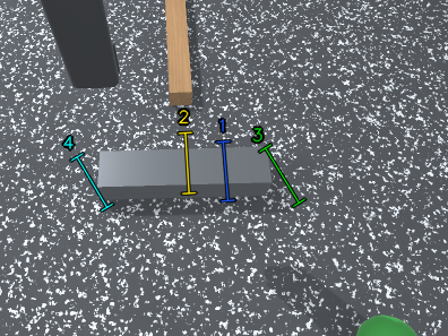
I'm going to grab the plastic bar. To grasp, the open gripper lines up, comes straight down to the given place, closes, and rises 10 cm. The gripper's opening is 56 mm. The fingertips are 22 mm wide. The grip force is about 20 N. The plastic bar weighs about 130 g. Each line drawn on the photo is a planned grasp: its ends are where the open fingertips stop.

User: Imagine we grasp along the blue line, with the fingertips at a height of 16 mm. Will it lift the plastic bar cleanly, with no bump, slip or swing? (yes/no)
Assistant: yes
